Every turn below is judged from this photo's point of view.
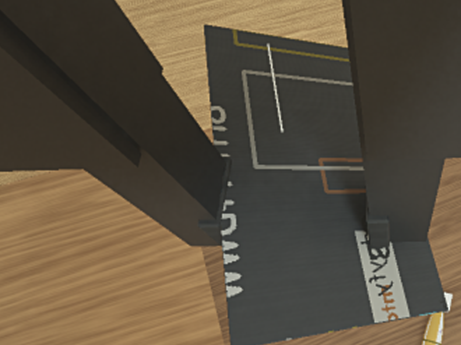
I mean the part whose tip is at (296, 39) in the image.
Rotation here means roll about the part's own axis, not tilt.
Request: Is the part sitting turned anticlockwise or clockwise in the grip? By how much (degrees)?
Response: 29° clockwise
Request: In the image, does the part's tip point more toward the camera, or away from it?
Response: away
